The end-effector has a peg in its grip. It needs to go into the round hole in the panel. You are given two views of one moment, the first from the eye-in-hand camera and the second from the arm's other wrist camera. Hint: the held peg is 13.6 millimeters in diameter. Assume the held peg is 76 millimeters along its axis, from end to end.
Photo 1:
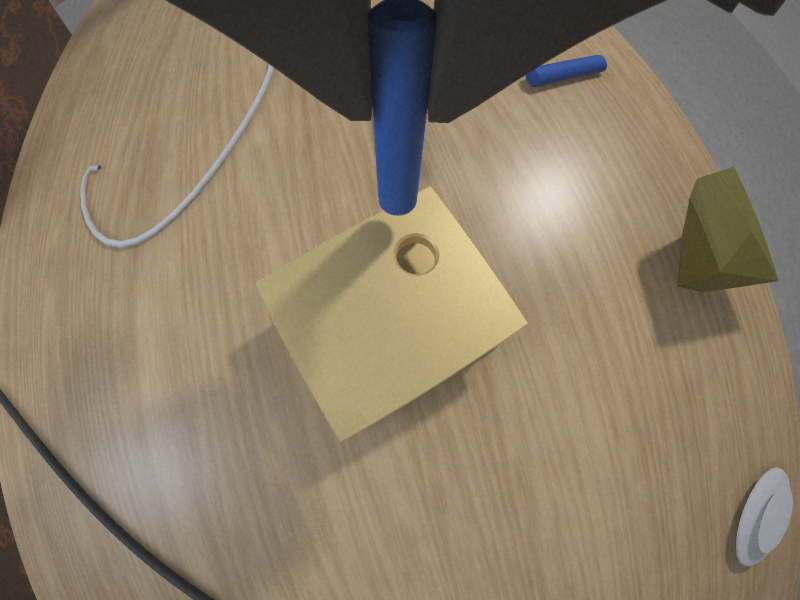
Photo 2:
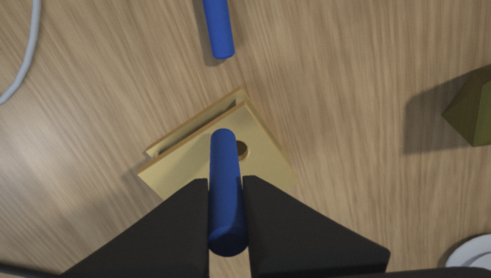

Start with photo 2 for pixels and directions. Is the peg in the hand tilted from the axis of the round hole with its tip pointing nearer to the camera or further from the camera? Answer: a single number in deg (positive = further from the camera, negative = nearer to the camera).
1

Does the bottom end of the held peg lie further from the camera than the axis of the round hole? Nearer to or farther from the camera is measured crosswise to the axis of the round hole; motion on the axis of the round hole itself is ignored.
No

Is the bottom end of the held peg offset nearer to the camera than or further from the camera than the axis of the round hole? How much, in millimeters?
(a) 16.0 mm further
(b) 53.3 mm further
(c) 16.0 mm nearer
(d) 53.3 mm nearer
c

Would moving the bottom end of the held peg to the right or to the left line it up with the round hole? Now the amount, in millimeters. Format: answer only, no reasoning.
Right, 6.6 mm

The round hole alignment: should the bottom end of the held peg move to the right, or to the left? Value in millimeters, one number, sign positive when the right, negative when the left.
6.6
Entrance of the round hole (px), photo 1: (416, 253)
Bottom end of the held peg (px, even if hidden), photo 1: (397, 201)
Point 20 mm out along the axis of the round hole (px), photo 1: (420, 230)
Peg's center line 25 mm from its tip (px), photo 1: (398, 158)
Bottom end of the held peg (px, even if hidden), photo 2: (223, 138)
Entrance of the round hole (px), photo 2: (236, 152)
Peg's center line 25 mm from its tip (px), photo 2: (224, 162)
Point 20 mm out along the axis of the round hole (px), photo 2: (238, 170)
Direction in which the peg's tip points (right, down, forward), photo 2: [-0.09, -0.45, 0.89]
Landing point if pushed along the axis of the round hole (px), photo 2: (222, 129)
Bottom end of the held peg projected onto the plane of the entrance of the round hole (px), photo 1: (397, 215)
